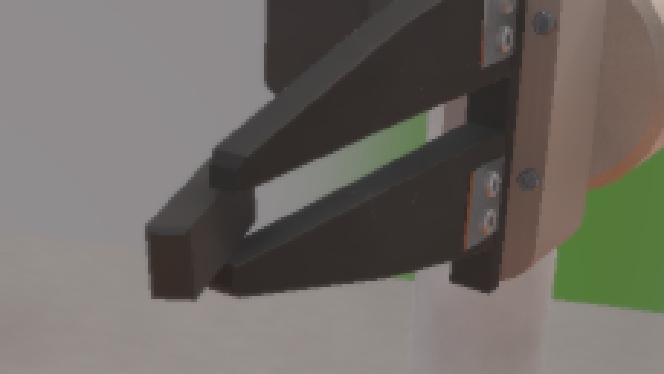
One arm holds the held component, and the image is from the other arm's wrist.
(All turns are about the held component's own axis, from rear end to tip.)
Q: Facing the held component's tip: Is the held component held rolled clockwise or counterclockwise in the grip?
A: Counterclockwise
